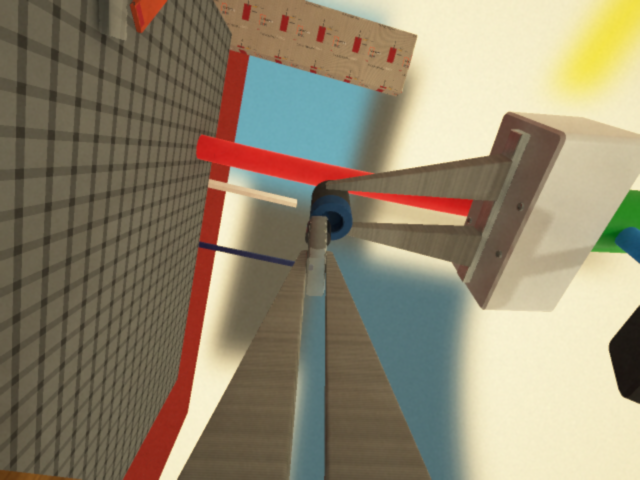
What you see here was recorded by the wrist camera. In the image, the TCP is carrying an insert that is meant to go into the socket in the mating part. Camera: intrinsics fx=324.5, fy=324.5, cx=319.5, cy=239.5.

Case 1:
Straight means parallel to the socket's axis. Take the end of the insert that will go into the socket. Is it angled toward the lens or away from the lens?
Toward the lens
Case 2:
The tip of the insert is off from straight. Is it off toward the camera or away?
toward
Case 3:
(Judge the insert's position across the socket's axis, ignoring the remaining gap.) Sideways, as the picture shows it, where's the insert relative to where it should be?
Too far left
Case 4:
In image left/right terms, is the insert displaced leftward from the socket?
Yes
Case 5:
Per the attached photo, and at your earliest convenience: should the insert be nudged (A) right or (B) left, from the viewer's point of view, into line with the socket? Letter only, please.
A
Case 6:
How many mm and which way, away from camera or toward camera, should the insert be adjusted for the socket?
1.4 mm toward the camera.
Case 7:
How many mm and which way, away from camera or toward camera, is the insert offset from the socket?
1.4 mm away from the camera.
